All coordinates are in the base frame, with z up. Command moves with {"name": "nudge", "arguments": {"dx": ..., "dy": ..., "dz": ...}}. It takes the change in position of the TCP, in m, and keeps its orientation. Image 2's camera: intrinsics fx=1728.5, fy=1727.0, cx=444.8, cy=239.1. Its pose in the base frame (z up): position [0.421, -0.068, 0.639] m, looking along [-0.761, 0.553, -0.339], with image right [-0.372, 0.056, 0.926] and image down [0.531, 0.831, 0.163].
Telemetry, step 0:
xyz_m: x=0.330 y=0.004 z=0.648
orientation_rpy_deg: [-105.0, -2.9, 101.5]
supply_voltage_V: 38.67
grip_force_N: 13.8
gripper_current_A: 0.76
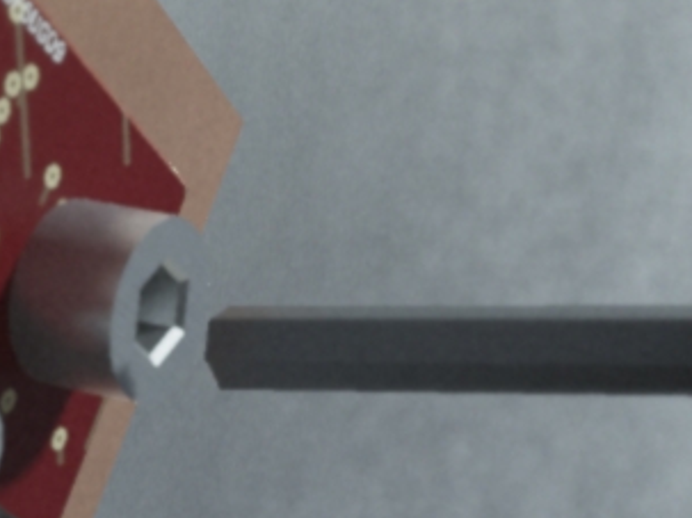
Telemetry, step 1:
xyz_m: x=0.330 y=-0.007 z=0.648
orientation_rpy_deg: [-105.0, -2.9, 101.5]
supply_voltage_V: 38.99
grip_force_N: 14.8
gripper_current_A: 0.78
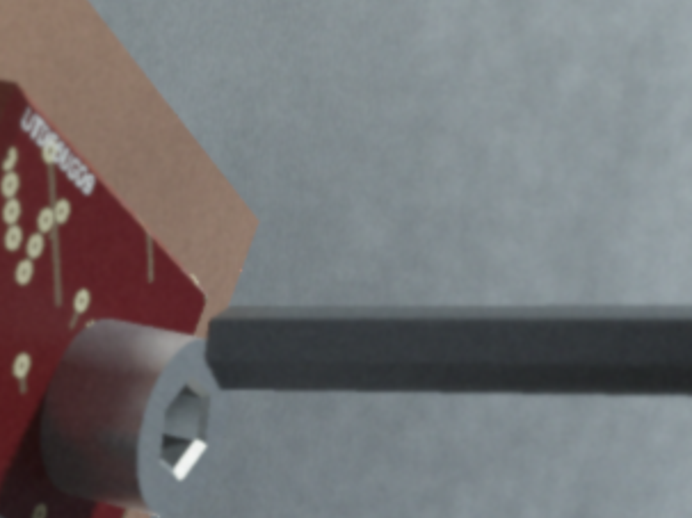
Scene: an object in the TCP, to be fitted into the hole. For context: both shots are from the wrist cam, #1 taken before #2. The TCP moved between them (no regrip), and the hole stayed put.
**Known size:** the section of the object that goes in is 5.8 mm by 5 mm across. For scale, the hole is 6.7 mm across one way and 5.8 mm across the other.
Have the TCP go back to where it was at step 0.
{"name": "nudge", "arguments": {"dx": 0.000, "dy": 0.011, "dz": 0.000}}
